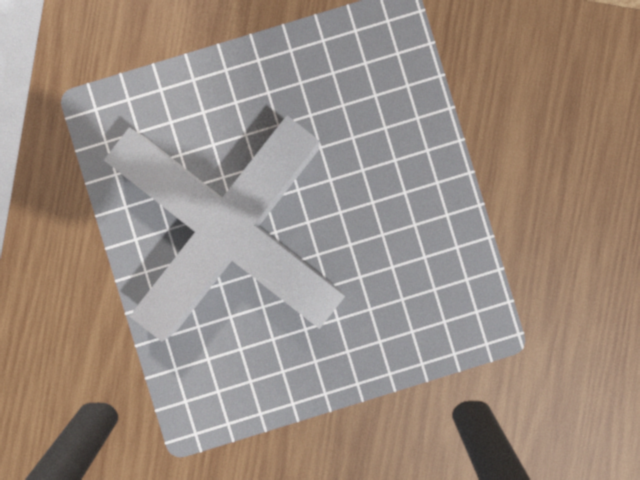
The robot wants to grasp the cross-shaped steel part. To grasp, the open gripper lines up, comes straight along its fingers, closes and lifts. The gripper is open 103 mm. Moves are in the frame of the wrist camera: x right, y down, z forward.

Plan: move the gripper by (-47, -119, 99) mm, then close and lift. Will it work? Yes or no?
No

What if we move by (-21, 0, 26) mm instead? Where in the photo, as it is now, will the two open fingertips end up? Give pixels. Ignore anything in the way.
(100, 380) and (370, 379)

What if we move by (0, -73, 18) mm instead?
(147, 185) and (433, 185)

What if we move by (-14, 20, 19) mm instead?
(108, 442) and (392, 440)

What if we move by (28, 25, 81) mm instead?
(254, 389) and (449, 388)

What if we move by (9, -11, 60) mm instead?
(207, 330) and (426, 329)

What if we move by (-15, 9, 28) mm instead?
(122, 400) and (387, 399)
